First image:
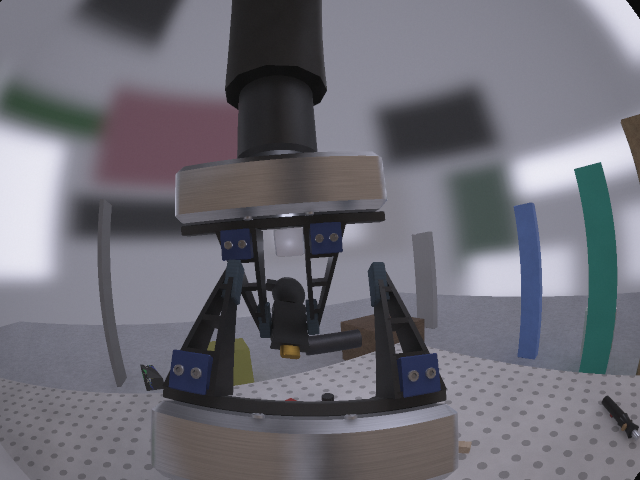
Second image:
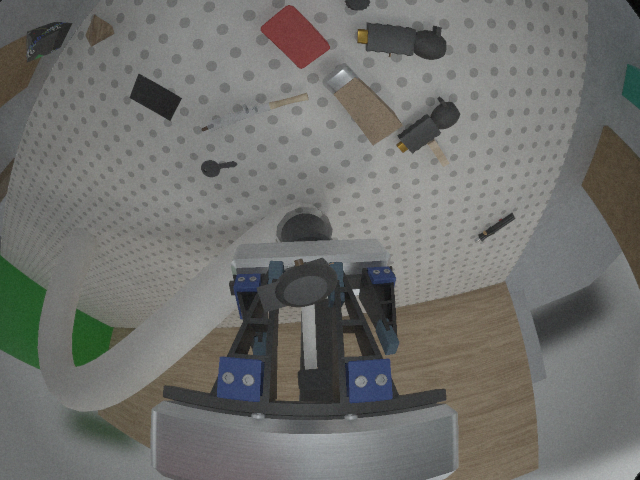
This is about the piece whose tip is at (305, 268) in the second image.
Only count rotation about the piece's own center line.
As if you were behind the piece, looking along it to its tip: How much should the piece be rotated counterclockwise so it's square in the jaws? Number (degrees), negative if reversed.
-18
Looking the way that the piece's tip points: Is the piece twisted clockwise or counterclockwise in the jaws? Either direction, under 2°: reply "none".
counterclockwise
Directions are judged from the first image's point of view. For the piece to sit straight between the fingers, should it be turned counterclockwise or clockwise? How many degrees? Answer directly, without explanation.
18° counterclockwise
